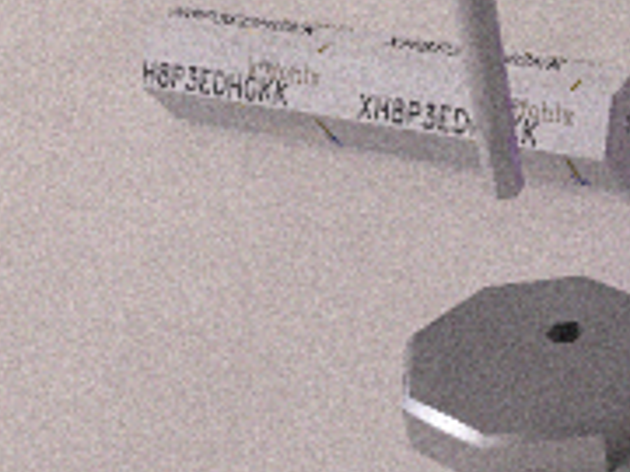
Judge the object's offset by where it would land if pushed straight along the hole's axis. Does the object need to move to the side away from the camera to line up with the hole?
Yes

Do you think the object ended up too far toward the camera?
Yes

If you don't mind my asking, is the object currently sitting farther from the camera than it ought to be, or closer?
closer

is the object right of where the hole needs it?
no

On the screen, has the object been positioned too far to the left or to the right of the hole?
It has been positioned too far to the left.
